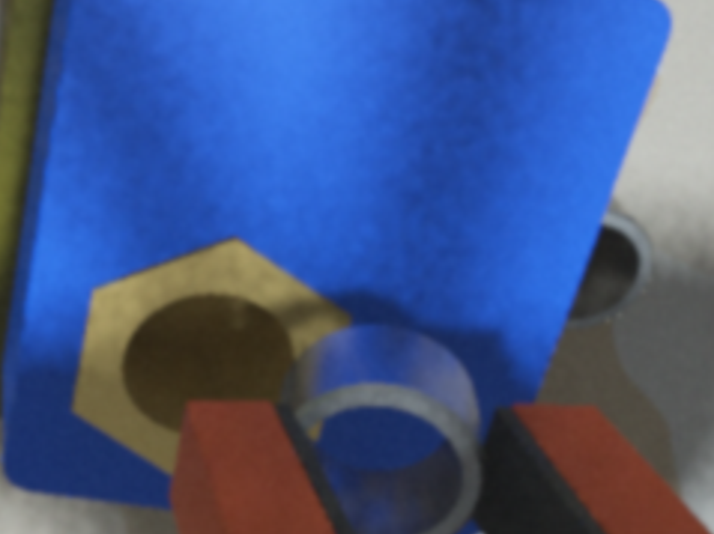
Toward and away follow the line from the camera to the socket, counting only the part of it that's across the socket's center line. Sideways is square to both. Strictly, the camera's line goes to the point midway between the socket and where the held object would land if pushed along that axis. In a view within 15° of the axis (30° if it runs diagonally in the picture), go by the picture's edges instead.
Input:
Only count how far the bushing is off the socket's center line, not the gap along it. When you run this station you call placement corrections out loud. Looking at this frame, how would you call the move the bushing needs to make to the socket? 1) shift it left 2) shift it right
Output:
1
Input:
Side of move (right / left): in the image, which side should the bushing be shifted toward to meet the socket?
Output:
Left
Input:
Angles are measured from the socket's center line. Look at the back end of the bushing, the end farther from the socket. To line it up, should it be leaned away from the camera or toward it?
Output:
Away
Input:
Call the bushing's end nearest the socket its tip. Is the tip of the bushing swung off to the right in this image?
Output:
Yes.
